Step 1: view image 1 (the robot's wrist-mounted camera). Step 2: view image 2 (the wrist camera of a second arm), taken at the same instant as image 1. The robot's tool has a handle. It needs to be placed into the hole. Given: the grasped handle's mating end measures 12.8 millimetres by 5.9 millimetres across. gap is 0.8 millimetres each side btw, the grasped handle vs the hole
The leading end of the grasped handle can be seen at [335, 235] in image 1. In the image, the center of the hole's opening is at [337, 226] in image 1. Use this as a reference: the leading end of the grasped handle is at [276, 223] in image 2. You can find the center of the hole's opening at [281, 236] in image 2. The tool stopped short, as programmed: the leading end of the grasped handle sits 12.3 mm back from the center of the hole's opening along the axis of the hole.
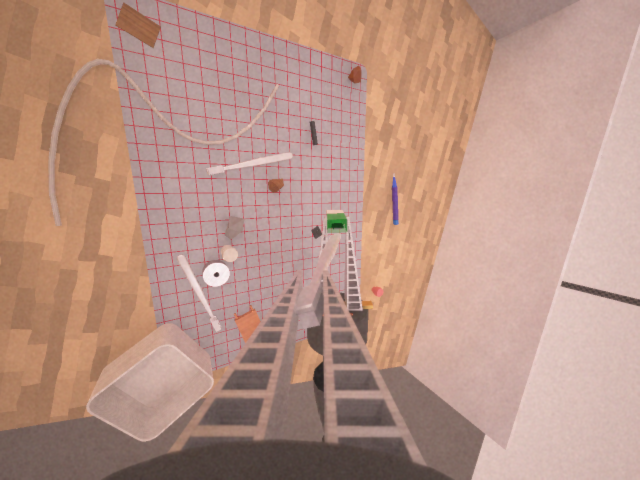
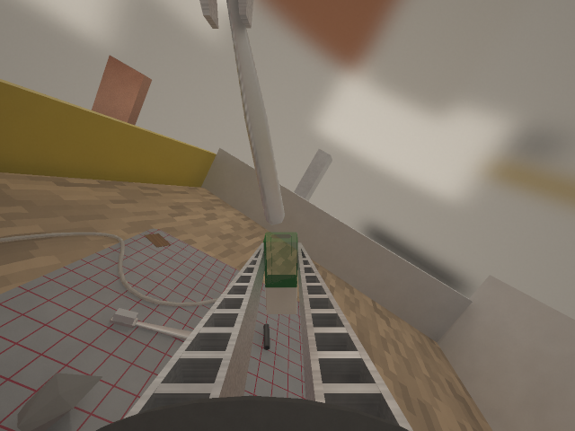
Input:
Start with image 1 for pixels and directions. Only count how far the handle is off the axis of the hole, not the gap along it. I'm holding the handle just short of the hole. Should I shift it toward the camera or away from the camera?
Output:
I should shift it toward the camera.
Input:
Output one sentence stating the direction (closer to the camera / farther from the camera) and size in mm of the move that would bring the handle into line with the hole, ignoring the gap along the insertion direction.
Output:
Move it 6.9 mm closer to the camera.
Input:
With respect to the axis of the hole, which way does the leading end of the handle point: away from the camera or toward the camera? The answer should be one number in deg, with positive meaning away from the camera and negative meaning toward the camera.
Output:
4
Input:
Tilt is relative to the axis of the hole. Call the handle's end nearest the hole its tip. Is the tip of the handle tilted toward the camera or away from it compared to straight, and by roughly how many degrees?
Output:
Away from the camera, 4°
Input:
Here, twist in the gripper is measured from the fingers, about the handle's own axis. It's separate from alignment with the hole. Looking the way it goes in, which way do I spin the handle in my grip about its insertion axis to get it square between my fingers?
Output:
Clockwise
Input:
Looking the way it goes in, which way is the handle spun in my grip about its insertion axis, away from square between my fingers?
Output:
Counterclockwise
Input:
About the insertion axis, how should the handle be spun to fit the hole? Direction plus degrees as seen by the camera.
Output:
CW 19°
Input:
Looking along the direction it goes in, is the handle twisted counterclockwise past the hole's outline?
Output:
Yes.
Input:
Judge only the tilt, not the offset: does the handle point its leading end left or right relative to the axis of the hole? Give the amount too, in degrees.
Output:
right, 9°
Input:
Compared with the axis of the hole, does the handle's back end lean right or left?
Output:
left
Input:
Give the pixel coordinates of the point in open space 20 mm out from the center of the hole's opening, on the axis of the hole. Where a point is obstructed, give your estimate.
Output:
[338, 230]
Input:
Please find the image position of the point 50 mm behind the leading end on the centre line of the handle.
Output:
[329, 249]
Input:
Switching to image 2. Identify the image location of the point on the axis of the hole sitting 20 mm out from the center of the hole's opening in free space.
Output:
[280, 208]
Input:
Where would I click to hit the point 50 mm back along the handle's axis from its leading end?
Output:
[260, 141]
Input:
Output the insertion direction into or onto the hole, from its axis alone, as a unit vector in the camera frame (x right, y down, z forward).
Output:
[0.00, 0.95, 0.31]
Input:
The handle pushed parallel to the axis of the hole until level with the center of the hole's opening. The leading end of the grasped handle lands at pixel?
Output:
[276, 241]
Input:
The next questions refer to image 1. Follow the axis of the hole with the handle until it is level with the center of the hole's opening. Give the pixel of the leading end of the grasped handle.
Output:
[335, 232]
